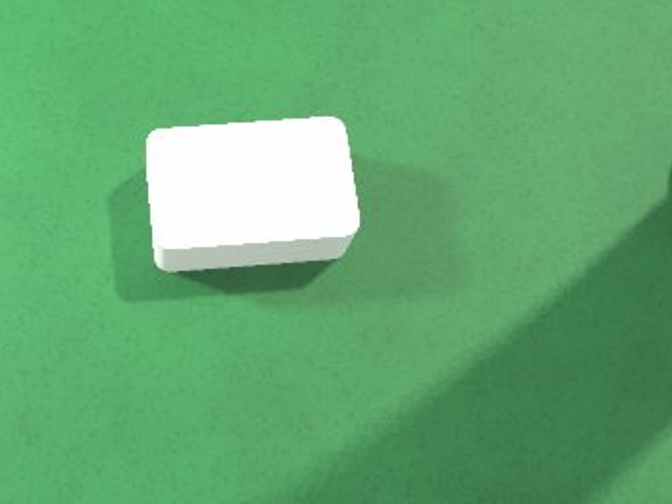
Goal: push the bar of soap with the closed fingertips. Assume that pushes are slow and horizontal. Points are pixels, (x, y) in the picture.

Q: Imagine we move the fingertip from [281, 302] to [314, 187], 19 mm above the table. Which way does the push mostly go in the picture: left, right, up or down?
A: up

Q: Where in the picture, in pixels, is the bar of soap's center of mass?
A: [248, 195]

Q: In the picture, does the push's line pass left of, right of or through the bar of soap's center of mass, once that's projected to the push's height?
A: Right of it

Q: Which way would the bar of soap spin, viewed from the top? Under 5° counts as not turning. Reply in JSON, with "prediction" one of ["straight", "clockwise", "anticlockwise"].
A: {"prediction": "anticlockwise"}
